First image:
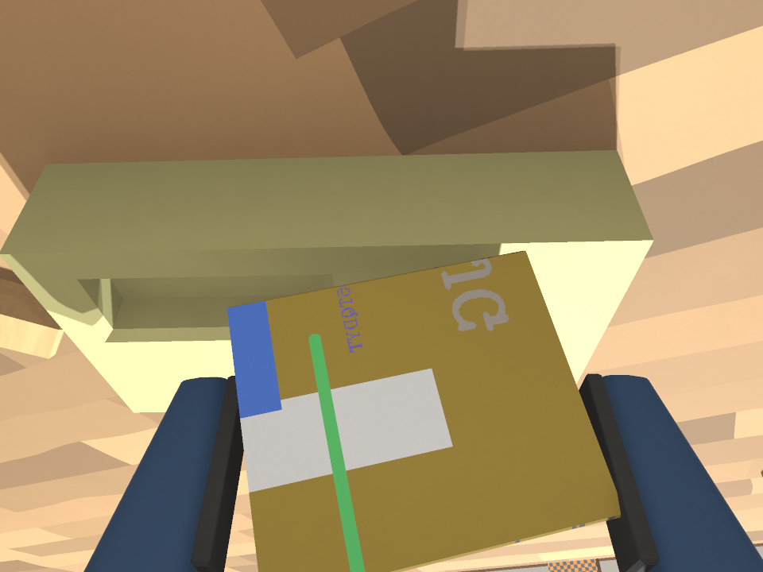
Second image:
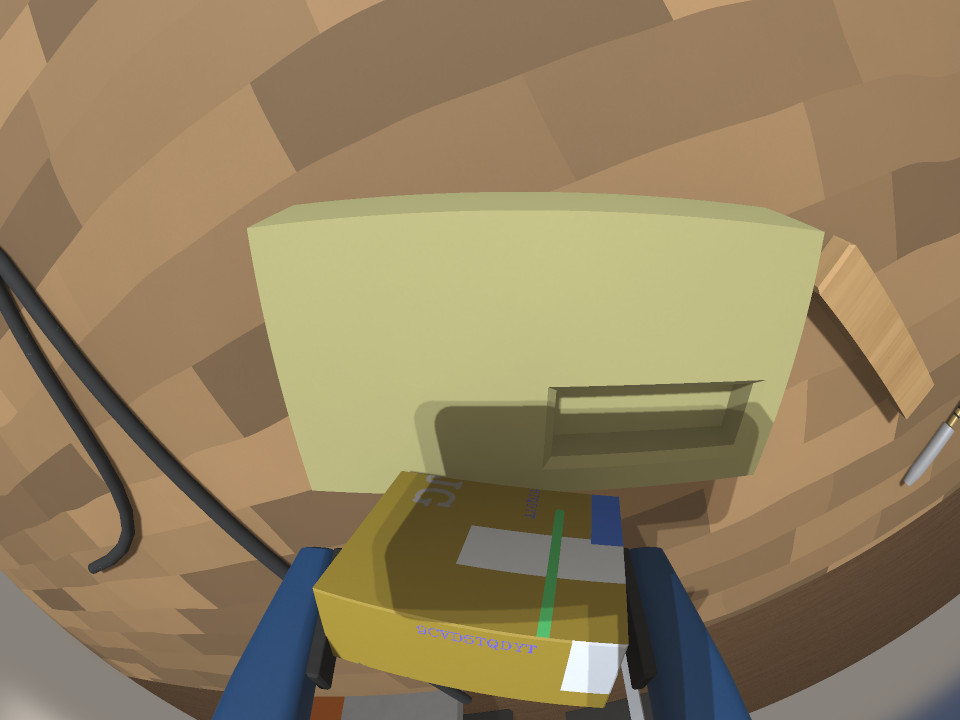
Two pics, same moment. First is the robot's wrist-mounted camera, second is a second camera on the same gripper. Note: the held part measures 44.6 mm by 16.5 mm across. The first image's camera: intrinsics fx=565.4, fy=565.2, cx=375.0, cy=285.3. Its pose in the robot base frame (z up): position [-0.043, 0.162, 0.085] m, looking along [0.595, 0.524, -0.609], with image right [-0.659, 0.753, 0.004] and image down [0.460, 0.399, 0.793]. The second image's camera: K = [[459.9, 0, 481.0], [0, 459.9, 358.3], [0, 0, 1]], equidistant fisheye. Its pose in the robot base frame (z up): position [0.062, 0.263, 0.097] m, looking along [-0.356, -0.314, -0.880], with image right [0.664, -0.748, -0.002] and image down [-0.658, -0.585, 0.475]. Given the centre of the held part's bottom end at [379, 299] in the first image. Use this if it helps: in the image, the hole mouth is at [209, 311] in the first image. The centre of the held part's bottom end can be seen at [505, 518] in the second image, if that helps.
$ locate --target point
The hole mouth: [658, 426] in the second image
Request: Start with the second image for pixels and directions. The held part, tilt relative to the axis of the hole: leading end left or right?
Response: right

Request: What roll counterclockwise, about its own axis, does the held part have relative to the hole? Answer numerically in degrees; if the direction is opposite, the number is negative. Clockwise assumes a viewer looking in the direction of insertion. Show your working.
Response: Across its leading end, its midline runs from [404, 502] to [612, 529]
Matched to the hole, that would run from [404, 504] to [612, 527]
So it's rolled about 1° clockwise
Final answer: -1

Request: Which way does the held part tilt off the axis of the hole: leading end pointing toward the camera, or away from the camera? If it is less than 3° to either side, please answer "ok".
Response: away

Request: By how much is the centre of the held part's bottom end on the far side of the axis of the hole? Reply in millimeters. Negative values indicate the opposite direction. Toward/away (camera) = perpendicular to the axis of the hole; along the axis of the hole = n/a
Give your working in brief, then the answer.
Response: The second image: leading end at [505, 518], hole at [658, 426]
The first image: leading end at [379, 299], hole at [209, 311]
Let g be the gap along the axis, d the offset away from the second image's camera, and s the offset to the right in the second image
s ≈ -36.1 mm
In the second image it looks 3.0 mm out along the axis: 0.67 g + 0.71 d + 0.2 s = 3.0
In the first image it looks -6.7 mm out along the axis: 0.83 g - 0.43 d + 0.34 s = -6.7
Solving: g = 9.5 mm, d = 5.4 mm
Final answer: 5.4

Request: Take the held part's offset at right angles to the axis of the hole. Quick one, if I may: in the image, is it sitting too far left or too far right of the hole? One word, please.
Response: left

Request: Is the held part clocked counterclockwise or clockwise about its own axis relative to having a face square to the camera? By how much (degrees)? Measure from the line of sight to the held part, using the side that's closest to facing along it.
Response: counterclockwise, 10°

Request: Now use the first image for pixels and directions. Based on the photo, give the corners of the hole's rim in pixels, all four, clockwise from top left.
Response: [72, 286], [322, 281], [330, 333], [110, 337]

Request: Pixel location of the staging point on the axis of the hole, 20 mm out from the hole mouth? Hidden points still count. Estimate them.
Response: [188, 407]

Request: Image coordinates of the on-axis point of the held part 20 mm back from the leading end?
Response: [409, 423]

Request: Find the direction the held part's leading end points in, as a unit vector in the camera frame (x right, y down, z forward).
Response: [-0.22, -0.89, 0.41]

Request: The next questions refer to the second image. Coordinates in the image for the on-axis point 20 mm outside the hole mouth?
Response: [690, 491]

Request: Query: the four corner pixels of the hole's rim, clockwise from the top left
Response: [557, 395], [757, 388], [737, 449], [552, 462]

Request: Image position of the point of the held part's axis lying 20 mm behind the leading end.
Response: [485, 582]

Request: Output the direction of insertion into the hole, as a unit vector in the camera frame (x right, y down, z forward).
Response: [0.00, -0.47, 0.88]

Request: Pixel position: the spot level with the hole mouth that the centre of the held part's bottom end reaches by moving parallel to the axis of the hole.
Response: [503, 487]

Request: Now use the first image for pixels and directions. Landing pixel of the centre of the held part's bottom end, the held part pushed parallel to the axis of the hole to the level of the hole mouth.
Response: [378, 254]

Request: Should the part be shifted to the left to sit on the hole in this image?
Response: Yes

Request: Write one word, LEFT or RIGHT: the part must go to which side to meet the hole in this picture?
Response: LEFT
